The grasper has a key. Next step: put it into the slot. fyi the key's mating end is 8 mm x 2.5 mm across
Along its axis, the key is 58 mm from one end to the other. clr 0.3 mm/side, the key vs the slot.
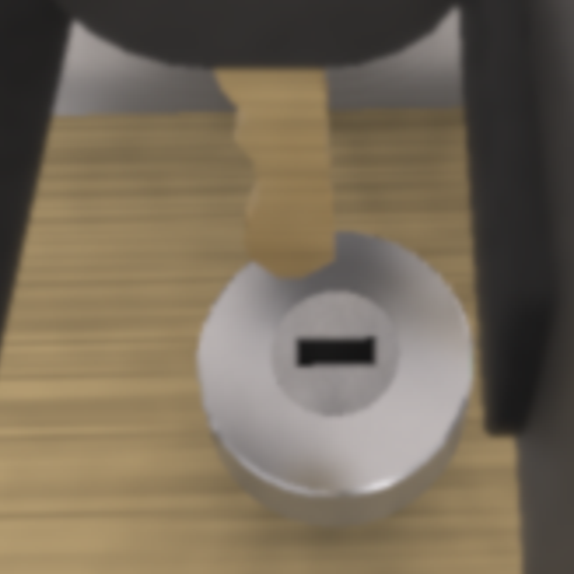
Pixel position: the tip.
(290, 264)
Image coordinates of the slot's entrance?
(335, 351)
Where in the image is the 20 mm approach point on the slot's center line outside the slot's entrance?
(330, 262)
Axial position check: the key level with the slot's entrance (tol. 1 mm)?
no
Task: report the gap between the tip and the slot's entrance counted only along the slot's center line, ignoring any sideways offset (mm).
26.3 mm
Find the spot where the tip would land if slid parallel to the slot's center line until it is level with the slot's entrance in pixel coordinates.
(303, 384)
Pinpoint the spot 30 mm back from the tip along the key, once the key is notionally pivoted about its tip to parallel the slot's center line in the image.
(267, 59)
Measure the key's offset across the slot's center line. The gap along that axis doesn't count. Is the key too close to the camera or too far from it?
Too close
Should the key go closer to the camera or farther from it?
Farther
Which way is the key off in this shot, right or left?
It's off to the left.
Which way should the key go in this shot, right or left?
It should go right.
